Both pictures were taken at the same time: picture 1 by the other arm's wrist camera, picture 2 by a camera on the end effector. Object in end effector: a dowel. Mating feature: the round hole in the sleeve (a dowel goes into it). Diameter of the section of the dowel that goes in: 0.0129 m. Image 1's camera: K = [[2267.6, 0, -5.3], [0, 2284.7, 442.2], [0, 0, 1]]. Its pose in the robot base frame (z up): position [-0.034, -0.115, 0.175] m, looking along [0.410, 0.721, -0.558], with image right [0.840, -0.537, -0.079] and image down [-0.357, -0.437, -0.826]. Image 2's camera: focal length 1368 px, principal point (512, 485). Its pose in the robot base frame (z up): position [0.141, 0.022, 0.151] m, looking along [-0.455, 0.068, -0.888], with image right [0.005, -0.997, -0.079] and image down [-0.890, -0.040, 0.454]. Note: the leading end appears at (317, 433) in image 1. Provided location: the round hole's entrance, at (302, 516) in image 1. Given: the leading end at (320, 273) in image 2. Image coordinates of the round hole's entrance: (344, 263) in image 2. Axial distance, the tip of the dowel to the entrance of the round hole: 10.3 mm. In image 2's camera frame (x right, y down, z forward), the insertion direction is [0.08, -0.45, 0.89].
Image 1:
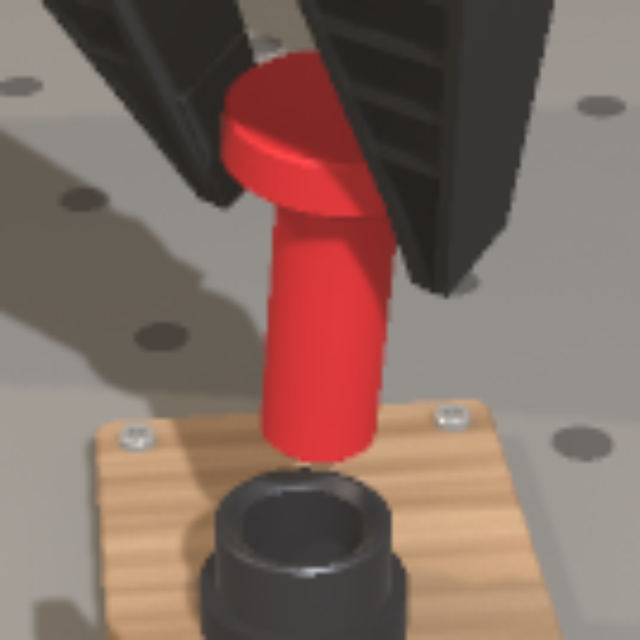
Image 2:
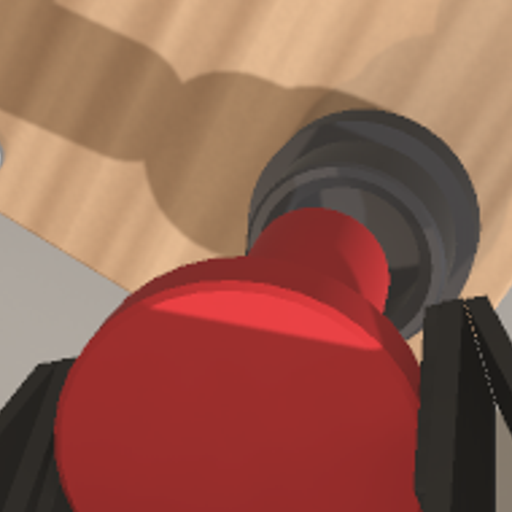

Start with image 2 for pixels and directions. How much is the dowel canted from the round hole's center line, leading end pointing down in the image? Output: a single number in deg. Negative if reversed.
1
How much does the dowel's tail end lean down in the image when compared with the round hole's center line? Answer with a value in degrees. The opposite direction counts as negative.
-1
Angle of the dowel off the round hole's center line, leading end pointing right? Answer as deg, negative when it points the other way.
-5
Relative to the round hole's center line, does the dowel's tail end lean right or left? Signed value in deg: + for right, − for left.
5
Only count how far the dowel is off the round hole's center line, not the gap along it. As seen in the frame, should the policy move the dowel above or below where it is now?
Below
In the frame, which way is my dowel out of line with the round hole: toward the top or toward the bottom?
top
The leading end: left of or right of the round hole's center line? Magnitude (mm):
0.2 mm left
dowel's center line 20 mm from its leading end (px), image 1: (330, 282)
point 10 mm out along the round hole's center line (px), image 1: (302, 443)
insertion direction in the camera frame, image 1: [0.08, 0.83, 0.56]
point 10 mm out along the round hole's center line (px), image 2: (324, 297)
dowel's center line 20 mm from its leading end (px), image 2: (289, 349)
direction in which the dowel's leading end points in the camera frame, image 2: [-0.01, -0.44, 0.90]
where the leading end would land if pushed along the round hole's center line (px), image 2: (341, 240)
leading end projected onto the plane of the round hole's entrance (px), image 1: (317, 508)
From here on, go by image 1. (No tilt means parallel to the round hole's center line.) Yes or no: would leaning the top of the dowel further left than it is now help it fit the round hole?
yes
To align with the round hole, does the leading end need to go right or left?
left
